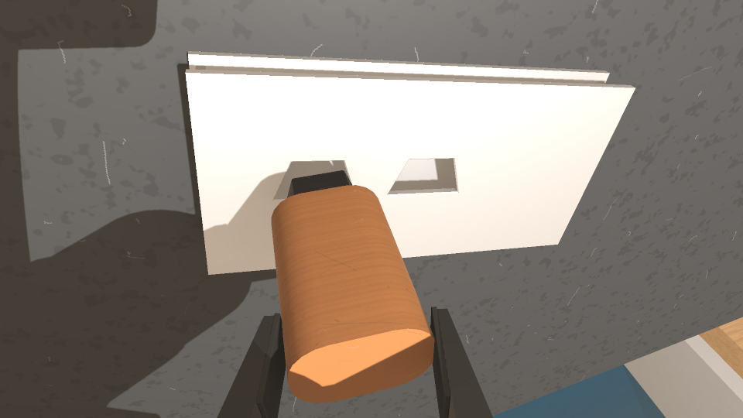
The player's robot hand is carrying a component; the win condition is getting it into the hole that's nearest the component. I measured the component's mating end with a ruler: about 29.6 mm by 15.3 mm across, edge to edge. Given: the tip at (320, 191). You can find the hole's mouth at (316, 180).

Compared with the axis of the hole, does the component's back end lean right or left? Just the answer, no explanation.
Left
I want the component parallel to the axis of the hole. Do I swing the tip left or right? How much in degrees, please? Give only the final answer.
1.7 degrees left
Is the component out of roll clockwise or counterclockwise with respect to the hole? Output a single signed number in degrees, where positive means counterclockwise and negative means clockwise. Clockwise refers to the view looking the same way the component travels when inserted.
10.4
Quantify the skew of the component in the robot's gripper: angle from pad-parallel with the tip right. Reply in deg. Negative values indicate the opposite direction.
-12.7
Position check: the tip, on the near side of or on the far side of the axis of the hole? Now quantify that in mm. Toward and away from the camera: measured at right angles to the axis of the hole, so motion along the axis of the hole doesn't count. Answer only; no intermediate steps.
0.3 mm to the near side
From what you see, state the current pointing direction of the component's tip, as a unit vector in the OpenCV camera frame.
[-0.24, -0.63, 0.74]
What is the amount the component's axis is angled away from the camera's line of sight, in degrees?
37.3
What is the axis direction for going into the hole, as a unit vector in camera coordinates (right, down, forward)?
[-0.26, -0.61, 0.75]
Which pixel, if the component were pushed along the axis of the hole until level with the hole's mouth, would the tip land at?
(316, 179)
